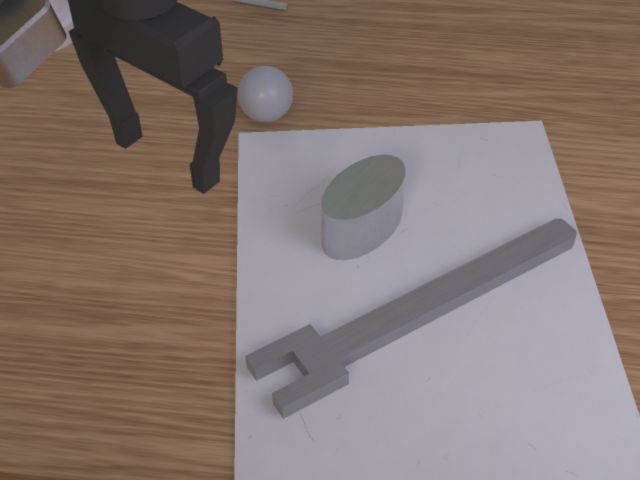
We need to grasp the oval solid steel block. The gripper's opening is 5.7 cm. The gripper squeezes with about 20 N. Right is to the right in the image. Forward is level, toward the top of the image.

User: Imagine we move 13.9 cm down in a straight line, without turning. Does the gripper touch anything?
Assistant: Yes.
